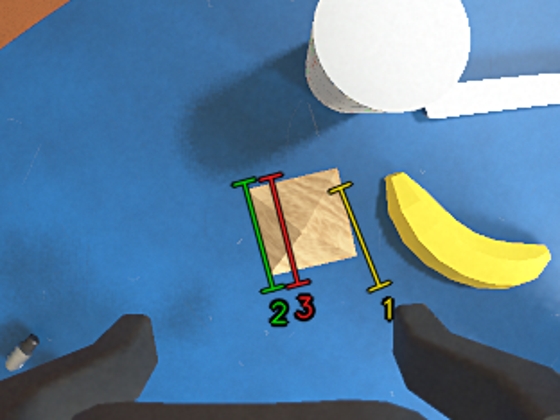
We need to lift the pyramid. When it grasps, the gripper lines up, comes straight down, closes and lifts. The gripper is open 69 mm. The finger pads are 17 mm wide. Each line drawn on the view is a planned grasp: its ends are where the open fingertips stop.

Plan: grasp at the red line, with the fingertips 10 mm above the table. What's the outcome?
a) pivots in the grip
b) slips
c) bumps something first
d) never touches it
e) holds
b
